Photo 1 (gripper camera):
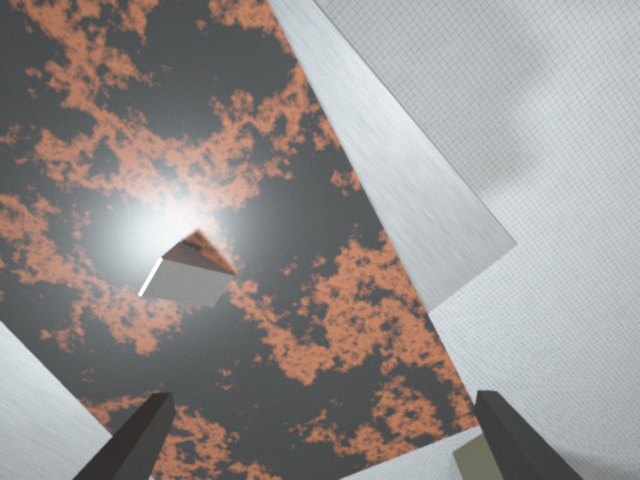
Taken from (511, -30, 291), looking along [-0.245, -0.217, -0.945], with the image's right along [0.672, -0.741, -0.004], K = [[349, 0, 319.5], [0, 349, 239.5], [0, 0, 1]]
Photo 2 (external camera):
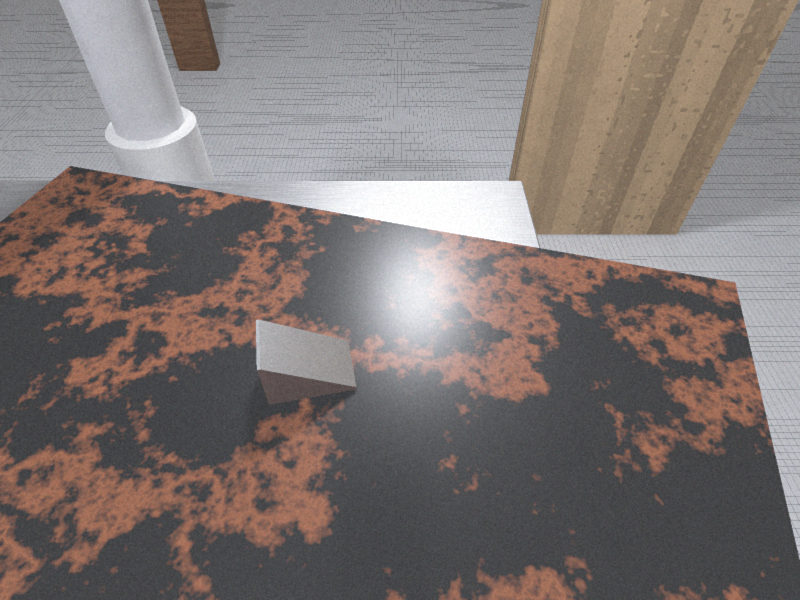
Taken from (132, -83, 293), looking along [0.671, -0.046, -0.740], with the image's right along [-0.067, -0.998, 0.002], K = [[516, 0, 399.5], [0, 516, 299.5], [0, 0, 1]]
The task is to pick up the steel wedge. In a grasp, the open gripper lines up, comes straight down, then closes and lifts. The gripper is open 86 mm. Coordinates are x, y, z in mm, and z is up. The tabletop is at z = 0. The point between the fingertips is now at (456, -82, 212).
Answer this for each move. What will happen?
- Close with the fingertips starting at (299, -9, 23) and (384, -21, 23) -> It's held firmly, and lifts cleanly.
